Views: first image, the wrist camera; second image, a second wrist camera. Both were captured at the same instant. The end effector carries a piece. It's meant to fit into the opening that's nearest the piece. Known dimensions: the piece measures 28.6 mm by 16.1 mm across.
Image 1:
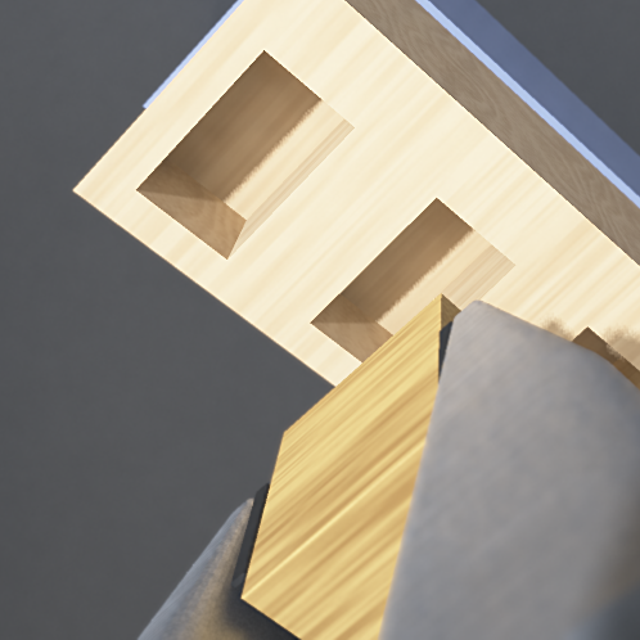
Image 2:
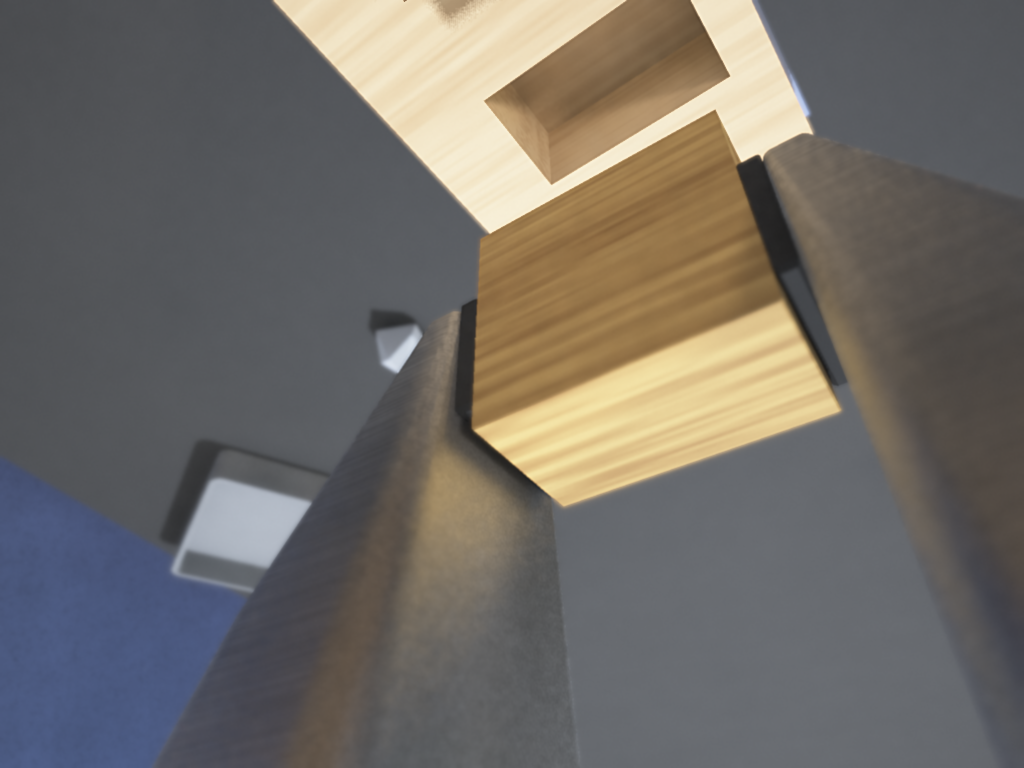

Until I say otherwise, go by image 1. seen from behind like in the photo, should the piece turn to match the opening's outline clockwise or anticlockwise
anticlockwise
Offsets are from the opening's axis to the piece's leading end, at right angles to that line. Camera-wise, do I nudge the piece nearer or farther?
farther
